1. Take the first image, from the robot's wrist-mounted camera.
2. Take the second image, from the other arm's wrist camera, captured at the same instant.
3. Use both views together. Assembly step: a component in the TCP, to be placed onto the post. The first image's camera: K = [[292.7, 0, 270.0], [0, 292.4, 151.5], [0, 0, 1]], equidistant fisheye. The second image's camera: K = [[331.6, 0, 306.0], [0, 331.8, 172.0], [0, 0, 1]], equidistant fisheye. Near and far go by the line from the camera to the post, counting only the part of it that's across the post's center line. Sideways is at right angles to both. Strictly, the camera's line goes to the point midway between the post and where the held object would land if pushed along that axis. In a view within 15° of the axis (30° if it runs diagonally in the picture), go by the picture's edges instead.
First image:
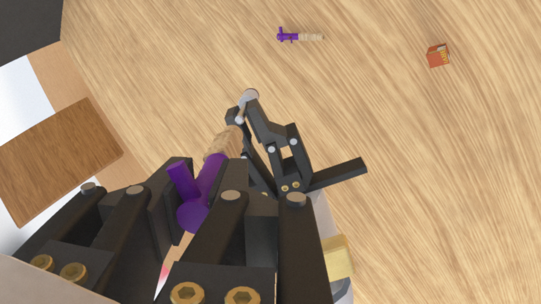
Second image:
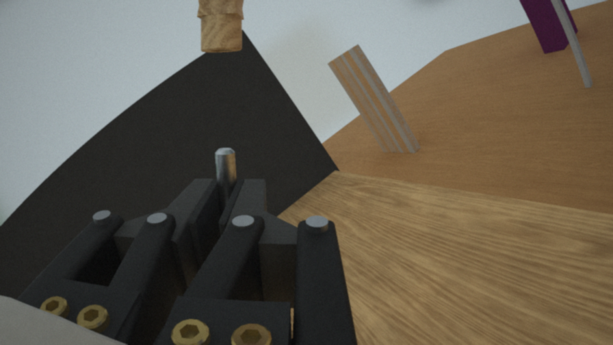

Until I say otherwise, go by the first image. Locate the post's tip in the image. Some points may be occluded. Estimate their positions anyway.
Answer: (239, 120)
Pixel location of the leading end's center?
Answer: (232, 135)
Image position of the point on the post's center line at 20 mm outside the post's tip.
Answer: (234, 130)
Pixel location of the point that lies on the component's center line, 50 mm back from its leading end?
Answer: (211, 181)
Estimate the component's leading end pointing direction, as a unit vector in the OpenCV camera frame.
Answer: [0.03, -0.37, 0.93]
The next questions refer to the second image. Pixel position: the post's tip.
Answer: (224, 149)
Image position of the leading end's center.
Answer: (221, 50)
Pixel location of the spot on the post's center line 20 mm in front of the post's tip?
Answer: (221, 76)
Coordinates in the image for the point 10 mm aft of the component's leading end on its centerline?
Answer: (221, 14)
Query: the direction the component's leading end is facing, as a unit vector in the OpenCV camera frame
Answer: [0.00, 0.96, 0.28]
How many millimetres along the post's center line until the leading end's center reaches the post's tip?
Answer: 26.9 mm
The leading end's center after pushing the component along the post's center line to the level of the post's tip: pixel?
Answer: (224, 149)
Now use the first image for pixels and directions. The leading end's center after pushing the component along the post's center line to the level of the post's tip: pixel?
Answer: (239, 120)
